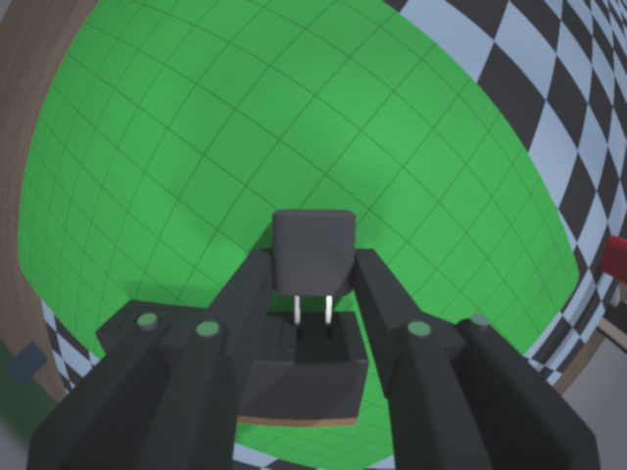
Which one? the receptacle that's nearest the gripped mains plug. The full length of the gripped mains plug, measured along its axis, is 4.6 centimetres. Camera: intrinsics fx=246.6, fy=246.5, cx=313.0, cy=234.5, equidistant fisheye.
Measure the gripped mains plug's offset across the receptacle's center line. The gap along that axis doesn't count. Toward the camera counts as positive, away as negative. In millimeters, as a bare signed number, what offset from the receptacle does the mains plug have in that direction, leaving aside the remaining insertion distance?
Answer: -5.2
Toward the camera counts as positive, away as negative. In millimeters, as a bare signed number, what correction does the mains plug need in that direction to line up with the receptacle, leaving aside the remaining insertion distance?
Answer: 5.2
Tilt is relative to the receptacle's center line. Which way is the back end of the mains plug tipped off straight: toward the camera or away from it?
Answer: The back end is tipped away from the camera.
